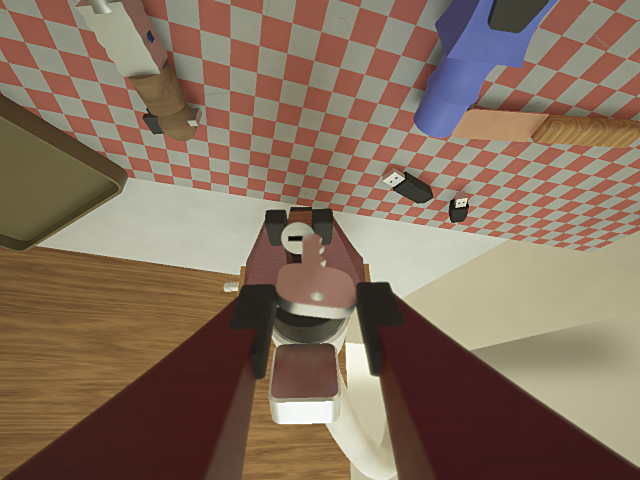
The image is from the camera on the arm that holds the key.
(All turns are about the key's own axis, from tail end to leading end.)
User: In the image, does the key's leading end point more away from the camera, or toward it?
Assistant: away

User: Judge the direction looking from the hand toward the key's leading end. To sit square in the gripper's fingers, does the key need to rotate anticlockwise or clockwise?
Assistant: anticlockwise

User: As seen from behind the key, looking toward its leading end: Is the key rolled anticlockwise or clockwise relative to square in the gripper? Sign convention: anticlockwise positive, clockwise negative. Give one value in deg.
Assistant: -10

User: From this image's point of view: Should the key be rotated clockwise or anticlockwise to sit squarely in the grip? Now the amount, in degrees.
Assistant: anticlockwise, 10°

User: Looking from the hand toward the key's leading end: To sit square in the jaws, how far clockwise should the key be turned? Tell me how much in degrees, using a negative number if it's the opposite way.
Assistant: -10
